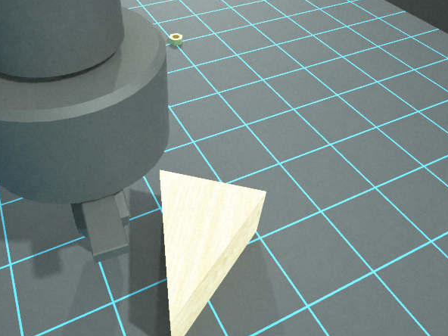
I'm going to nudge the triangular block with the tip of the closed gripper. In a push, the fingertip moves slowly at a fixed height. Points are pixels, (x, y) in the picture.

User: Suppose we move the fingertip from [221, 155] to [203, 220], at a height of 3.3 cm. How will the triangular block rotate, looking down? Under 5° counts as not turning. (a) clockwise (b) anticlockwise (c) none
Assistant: c
